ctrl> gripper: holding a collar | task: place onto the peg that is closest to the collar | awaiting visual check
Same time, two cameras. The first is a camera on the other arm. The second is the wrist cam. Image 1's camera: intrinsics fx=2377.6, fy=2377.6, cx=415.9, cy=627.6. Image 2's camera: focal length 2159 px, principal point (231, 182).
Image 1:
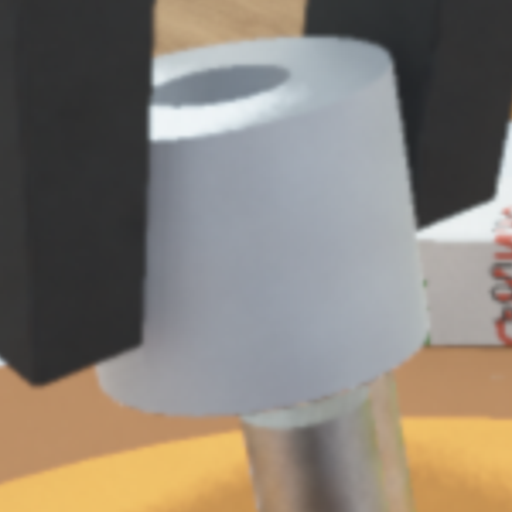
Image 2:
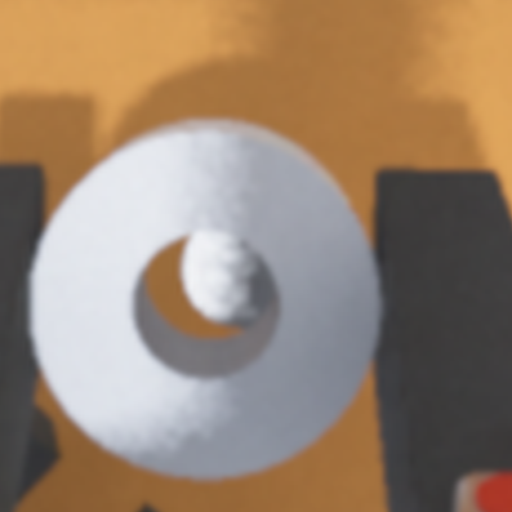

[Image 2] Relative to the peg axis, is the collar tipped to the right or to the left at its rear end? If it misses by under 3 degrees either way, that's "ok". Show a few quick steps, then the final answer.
Leading end at (211, 273)
20 mm back along its center line: (205, 304)
If it were straight, that would be at (203, 304)
The difference has a component of 2.3 px to the right
At about 13.56 px/mm, that's 2.3 / 13.56 = 0.2 mm
Its rear end leans asin(0.2 / 20) = 1° that way, so its leading end points to the left
Final answer: ok

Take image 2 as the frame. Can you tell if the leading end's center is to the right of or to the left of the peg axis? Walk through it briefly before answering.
Leading end at (211, 273), peg at (245, 268)
Gap along the axis ≈ 5.1 mm
Pushed straight on, it lands at (212, 266)
Its miss has a component of 32.7 px to the left
Scale that way ≈ 11.72 px/mm
Offset = 32.7 / 11.72 = 2.8 mm
Final answer: Left
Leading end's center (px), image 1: (264, 352)
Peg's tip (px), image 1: (303, 400)
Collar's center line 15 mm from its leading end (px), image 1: (230, 162)
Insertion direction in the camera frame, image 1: [0.14, 0.88, 0.46]
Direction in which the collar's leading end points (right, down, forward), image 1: [0.14, 0.88, 0.46]
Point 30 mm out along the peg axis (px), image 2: (240, 315)
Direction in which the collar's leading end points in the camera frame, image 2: [0.01, -0.07, 1.00]
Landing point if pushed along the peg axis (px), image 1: (276, 413)

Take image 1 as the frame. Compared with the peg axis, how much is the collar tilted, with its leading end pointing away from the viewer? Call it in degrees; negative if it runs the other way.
0
